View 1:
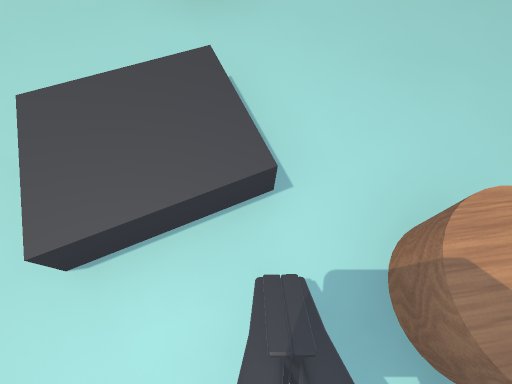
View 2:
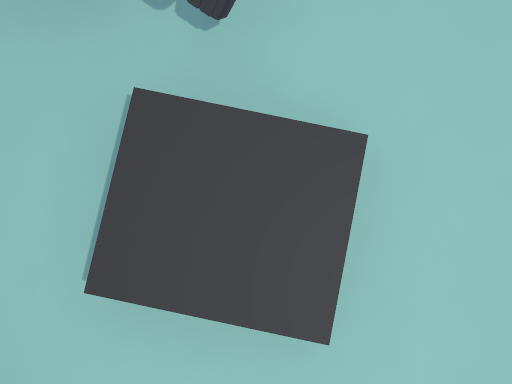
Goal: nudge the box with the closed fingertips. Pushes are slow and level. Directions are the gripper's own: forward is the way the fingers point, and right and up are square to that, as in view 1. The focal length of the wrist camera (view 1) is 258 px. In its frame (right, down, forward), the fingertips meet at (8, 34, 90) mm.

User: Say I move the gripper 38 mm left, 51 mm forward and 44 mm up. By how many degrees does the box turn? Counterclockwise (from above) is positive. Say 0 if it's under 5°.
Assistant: 17
